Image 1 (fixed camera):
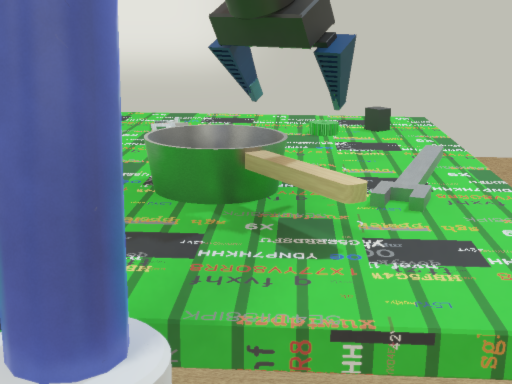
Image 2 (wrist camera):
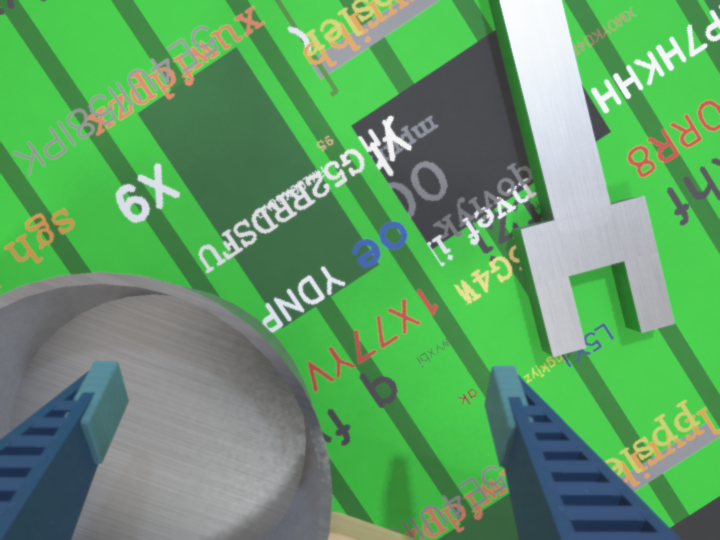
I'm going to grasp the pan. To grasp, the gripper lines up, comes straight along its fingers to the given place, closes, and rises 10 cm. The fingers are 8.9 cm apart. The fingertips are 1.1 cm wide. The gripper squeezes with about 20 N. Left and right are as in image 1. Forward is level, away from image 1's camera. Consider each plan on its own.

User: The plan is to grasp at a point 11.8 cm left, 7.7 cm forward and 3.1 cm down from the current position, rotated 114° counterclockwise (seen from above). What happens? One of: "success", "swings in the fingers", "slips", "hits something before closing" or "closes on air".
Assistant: slips

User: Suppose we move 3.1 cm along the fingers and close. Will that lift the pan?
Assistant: No

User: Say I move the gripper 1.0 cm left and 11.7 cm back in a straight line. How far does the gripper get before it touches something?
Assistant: All the way

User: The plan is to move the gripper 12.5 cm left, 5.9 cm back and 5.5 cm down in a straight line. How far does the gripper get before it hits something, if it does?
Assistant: About 10.7 cm

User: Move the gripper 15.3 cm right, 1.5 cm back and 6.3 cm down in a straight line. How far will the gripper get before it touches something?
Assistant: All the way

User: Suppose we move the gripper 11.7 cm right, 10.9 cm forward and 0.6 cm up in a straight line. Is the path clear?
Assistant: Yes.
